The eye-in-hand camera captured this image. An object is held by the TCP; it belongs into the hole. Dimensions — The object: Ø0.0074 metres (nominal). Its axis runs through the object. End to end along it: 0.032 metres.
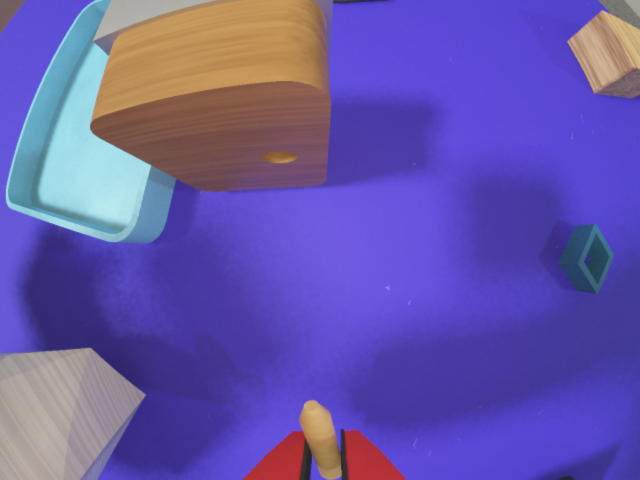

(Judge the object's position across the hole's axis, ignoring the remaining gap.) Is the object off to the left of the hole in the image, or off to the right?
It's off to the right.
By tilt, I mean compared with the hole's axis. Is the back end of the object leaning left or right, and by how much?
Right, 9.7°
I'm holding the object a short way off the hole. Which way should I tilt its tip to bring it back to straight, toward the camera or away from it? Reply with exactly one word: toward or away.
away
